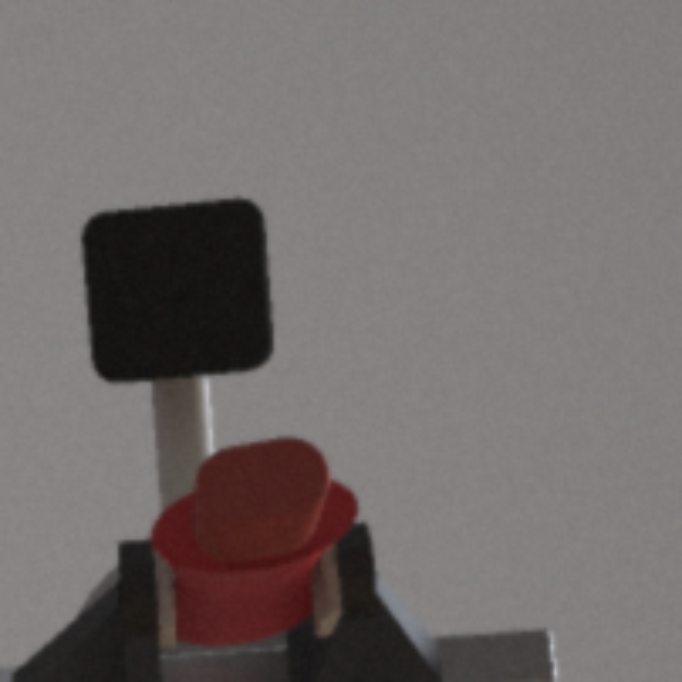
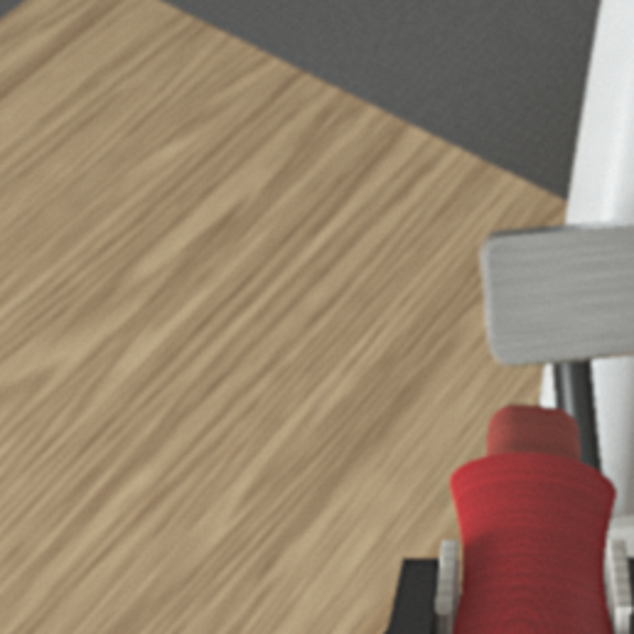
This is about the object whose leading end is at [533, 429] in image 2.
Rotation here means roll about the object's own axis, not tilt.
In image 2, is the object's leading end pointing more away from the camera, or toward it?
away
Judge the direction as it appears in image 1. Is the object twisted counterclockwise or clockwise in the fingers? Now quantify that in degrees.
counterclockwise, 6°
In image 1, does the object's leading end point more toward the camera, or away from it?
toward
